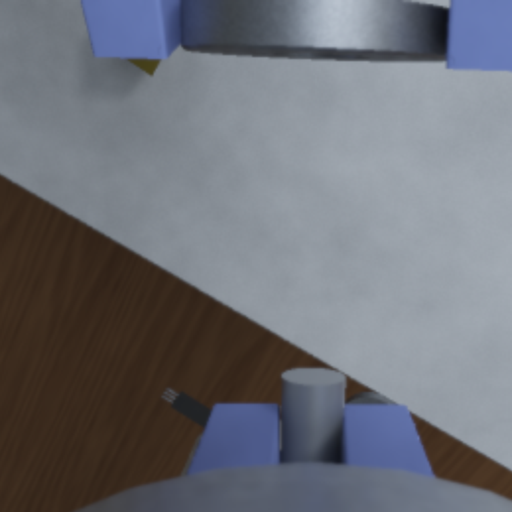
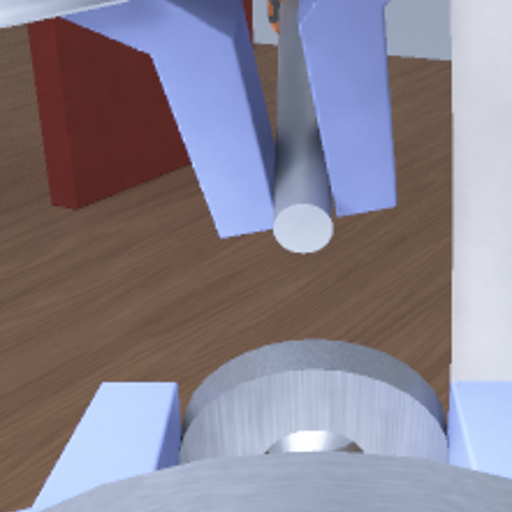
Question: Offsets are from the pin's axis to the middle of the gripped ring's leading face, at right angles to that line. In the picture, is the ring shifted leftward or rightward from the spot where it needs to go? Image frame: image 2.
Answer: It's shifted rightward.
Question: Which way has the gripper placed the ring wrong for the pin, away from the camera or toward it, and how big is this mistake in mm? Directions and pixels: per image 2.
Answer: Away from the camera, 1.4 mm.
